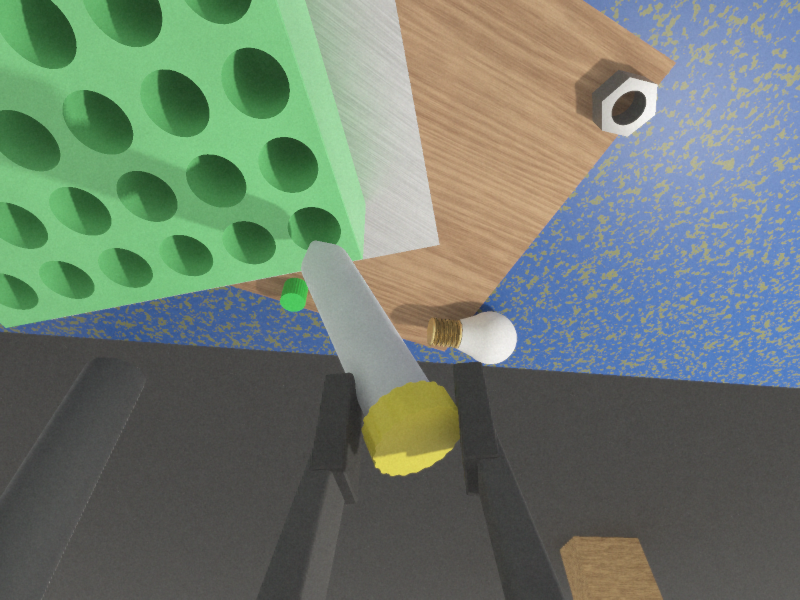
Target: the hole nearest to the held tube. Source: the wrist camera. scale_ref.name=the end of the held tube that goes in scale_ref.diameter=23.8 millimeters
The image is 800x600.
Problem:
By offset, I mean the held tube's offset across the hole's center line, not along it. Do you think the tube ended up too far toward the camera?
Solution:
No
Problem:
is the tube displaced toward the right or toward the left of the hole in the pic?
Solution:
toward the right
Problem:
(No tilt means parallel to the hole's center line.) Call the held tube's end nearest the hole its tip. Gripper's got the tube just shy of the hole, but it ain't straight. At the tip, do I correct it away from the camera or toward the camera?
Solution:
Toward
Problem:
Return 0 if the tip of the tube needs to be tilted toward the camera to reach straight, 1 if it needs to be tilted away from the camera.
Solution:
0
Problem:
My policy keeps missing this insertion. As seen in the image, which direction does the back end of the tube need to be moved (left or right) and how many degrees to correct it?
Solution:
Left, 18 degrees
